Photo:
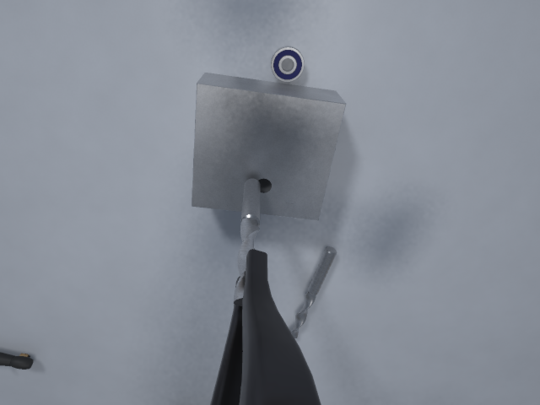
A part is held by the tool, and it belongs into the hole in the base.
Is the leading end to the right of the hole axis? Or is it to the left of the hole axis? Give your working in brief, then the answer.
Leading end at (252, 184), hole at (263, 185)
Gap along the axis ≈ 3.8 mm
Pushed straight in, it lands at (252, 182)
Its miss has a component of 11.2 px to the left
Scale that way ≈ 1.56 px/mm
Offset = 11.2 / 1.56 = 7.2 mm
So: Left
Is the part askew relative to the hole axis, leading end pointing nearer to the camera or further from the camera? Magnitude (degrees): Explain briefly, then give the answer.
Leading end at (252, 184)
50 mm back along its center line: (250, 227)
If it were straight, that would be at (250, 227)
The difference has a component of 0.1 px further from the camera
At about 1.65 px/mm, that's 0.1 / 1.65 = 0.1 mm
Its rear end leans asin(0.1 / 50) = 0° that way
So: 0 degrees
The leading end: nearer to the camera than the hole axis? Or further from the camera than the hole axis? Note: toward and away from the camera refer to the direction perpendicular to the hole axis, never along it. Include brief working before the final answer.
Leading end at (252, 184), hole at (263, 185)
Gap along the axis ≈ 3.8 mm
Pushed straight in, it lands at (252, 182)
Its miss has a component of 3.3 px nearer to the camera
Scale that way ≈ 1.41 px/mm
Offset = 3.3 / 1.41 = 2.3 mm
So: Nearer
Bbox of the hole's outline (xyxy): [255, 178, 271, 193]
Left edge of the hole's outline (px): (255, 185)
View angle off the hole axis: 26 degrees
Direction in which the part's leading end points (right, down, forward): [-0.02, -0.48, 0.88]
